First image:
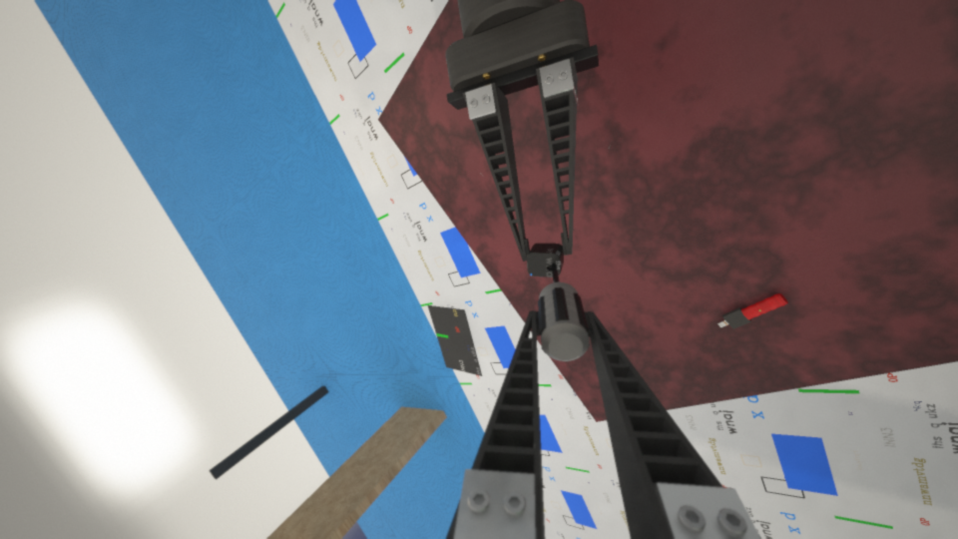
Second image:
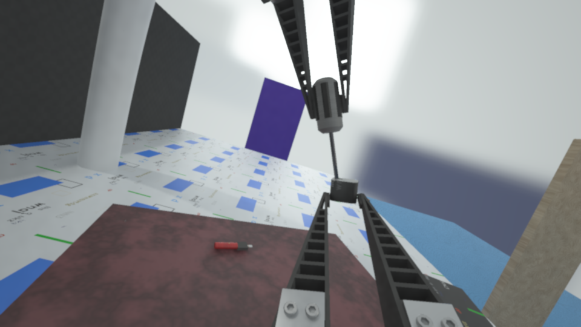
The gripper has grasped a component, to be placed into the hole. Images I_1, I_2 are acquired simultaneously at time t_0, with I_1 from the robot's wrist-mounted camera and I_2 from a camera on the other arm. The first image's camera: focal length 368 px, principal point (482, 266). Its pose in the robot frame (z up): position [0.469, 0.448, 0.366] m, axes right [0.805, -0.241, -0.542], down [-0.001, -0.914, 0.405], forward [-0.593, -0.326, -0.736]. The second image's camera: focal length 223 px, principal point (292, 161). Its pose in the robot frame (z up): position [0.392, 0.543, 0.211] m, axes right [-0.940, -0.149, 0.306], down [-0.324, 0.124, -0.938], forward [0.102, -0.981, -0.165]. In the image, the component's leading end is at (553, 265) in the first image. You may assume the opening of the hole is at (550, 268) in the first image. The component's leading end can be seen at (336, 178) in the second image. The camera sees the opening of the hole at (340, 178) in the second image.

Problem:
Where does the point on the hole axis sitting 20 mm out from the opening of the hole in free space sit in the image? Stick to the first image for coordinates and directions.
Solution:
(544, 283)

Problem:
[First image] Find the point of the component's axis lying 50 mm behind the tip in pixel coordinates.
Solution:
(560, 310)

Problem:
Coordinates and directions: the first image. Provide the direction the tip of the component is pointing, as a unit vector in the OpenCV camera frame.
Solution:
[0.11, -0.44, 0.89]

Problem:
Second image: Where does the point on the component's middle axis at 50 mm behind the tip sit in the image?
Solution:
(328, 115)

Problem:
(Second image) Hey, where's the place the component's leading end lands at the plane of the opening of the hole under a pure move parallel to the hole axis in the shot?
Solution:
(336, 179)

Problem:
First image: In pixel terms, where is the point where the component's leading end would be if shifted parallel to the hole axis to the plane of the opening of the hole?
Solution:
(554, 264)

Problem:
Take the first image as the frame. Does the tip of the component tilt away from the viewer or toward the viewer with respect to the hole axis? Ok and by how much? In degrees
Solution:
away, 3.1°

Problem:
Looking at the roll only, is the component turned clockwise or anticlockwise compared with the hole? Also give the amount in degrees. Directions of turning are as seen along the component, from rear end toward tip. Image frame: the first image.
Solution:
Can't tell exactly from this view: probably between 42.0° clockwise and 5.0° anticlockwise. I'd look again from closer, or from another side.

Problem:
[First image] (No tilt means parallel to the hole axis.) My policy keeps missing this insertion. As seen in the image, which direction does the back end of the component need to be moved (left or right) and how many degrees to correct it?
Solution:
Left, 11.5 degrees

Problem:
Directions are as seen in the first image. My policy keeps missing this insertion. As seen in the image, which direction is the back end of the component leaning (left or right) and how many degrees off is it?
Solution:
Right, 11.5 degrees

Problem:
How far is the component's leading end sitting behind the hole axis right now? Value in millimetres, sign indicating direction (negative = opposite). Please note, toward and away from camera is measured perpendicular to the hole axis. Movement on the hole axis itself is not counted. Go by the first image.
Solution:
-3

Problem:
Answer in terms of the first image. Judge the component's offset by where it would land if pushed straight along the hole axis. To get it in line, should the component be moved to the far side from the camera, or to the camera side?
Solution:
To the far side from the camera, 3 mm.

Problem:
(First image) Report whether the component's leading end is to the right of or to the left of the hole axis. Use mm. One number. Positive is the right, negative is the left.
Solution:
+1

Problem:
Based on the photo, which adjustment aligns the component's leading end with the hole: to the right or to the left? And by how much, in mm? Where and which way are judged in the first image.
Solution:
left, 1 mm

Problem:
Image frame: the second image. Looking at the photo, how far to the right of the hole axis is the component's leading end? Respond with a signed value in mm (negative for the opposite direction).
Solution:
-3

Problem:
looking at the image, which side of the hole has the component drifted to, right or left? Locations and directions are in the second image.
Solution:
left

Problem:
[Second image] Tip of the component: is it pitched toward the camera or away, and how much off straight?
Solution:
Toward, 1.9°

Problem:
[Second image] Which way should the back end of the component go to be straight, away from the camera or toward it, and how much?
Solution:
Toward the camera, 1.9 degrees.

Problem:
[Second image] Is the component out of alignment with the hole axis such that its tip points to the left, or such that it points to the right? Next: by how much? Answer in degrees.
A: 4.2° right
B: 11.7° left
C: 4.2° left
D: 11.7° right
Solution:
D

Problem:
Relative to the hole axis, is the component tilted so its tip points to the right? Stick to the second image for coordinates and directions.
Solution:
yes
